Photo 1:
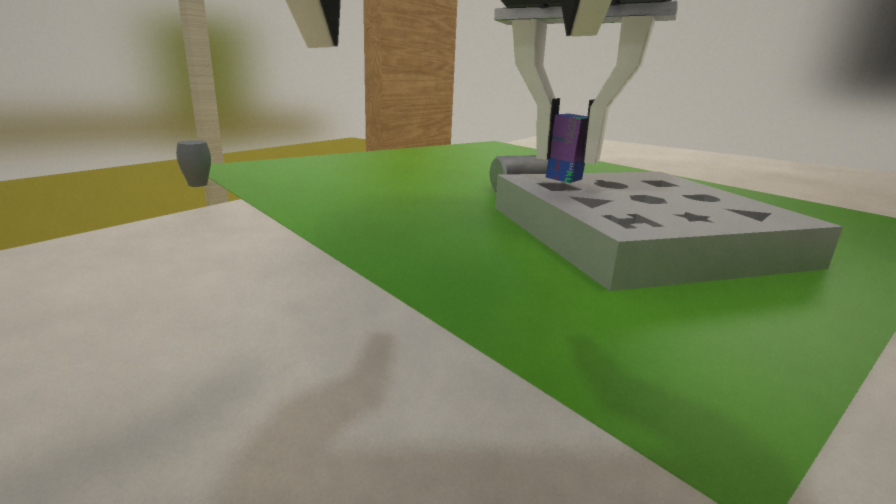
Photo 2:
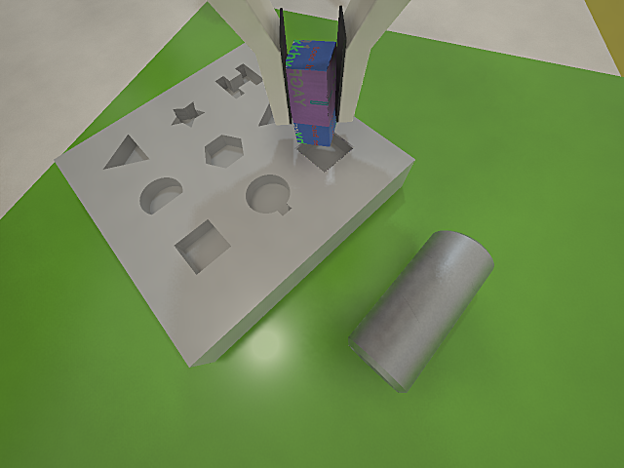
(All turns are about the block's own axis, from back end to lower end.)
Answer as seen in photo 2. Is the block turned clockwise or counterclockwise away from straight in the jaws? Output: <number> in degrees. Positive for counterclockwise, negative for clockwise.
-16

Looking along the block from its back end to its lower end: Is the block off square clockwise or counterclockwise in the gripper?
Clockwise

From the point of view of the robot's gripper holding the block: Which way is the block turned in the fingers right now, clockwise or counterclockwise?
Clockwise
